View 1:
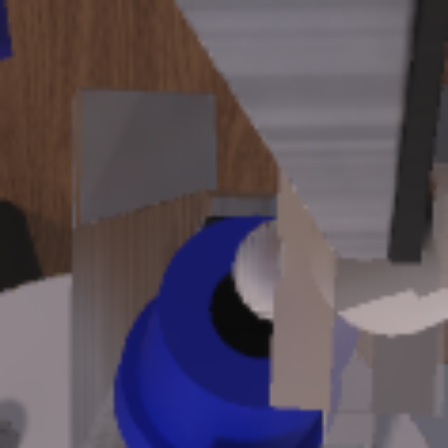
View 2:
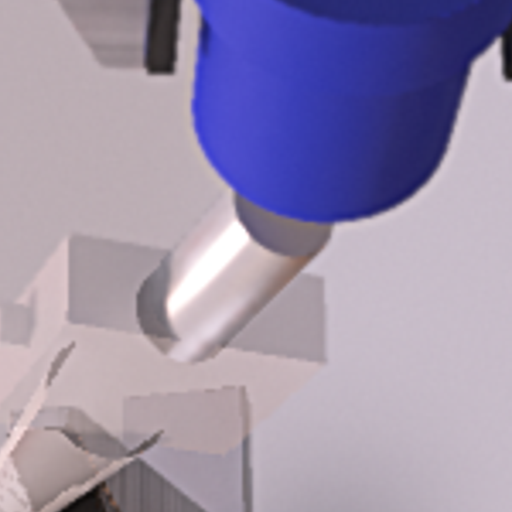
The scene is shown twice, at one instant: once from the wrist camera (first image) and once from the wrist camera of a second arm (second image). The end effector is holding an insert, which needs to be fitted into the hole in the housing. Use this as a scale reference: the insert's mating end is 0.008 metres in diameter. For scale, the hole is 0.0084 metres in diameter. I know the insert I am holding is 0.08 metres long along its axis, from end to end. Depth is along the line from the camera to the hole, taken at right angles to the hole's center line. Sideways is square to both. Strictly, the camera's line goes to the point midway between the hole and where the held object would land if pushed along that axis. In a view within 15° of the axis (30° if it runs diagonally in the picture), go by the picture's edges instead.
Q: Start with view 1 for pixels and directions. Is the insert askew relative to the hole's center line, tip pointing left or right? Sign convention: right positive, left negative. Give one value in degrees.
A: -9
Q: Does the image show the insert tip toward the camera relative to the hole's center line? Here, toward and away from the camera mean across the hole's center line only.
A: yes
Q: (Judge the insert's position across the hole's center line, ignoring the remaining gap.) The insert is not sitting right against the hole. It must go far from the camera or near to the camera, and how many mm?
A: Far from the camera, by 1 mm.
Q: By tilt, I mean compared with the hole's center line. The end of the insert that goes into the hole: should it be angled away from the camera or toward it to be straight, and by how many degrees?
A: Toward the camera, 16°
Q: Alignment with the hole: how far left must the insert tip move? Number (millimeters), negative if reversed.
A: 0
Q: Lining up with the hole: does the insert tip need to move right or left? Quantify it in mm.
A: 0 mm
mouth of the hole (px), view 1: [259, 310]
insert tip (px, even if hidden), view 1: [283, 270]
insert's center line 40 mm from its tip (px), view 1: [406, 246]
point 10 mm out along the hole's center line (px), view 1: [278, 267]
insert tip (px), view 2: [284, 207]
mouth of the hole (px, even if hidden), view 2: [322, 109]
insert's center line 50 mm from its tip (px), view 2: [56, 452]
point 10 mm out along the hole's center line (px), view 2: [306, 187]
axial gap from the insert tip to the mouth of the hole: 13 mm
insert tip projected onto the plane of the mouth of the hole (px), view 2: [302, 109]
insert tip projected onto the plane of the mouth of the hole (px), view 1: [259, 325]
